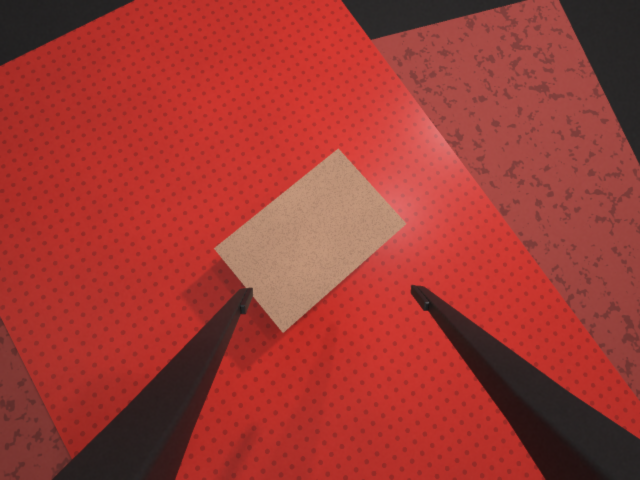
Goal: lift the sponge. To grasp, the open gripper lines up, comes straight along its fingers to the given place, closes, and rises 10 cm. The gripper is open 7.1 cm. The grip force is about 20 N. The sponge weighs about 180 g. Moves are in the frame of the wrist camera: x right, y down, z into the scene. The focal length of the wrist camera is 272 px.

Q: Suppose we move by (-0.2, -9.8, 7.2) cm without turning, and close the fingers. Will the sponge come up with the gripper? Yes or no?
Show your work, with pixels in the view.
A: Open fingertips: (275, 135) and (374, 135)
Their height above the table: 2.6 cm
Way in: clear.
Between the pads: nothing. They close 0.7 cm to the side of it.
Answer: No

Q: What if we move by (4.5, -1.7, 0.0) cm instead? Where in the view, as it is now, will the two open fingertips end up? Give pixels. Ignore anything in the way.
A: (355, 253) and (510, 251)

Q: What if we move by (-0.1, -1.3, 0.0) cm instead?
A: (249, 262) and (407, 260)

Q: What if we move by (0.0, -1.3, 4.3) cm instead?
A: (270, 255) and (387, 254)

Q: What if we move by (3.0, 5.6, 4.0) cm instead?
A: (321, 372) and (439, 369)

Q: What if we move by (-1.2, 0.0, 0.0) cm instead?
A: (225, 291) and (383, 288)

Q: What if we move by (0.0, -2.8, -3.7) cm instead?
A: (223, 223) and (448, 221)

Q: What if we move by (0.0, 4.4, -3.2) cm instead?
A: (229, 444) and (441, 436)

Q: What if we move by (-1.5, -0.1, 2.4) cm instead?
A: (236, 280) and (367, 278)
